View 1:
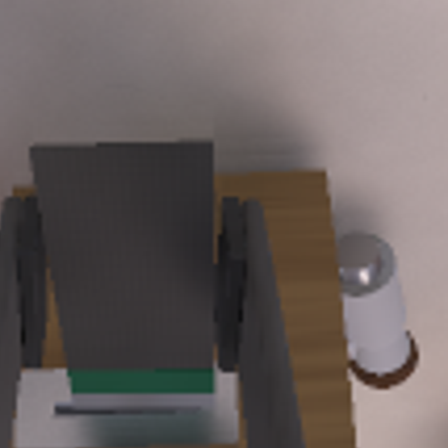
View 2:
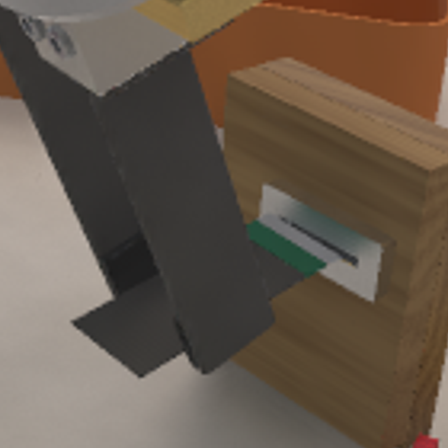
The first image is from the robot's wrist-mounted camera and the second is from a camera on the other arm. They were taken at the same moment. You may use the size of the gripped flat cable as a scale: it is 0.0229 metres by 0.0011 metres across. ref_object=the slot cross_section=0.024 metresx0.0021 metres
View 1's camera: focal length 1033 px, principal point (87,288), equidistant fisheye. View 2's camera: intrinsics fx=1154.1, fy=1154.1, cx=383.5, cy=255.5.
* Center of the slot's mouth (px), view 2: (317,241)
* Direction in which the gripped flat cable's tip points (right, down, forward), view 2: [0.68, -0.43, 0.59]

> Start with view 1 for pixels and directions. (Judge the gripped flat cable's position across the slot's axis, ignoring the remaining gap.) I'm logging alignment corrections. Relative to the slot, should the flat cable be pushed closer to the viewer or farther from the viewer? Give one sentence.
It should be pushed farther from the viewer.

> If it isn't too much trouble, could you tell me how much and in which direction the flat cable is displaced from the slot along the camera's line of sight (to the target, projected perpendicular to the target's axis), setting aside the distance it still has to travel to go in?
1.3 mm toward the camera
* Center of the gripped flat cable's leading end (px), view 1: (144,405)
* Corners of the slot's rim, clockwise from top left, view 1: (53,402), (198,397), (198,409), (53,414)
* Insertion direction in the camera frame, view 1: [0.14, 0.53, 0.83]
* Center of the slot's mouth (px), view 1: (125,406)
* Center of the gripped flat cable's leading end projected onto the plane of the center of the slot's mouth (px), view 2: (307,233)
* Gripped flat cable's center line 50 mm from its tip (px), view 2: (123,338)

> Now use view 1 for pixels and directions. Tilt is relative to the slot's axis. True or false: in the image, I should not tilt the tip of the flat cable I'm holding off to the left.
True

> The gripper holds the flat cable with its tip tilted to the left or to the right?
The tip is tilted to the left.
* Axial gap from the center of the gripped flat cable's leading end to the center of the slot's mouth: 1.4 mm
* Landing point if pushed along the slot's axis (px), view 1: (145,409)

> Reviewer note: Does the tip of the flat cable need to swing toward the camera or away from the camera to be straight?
The tip needs to swing 9° away from the camera.

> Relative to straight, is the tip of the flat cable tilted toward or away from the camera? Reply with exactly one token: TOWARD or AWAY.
TOWARD
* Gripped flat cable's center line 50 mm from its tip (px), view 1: (123,172)
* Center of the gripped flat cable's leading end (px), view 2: (303,235)

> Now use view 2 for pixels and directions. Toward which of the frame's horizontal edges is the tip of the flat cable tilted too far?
Toward the top edge

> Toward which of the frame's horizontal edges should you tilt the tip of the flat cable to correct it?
Toward the bottom edge
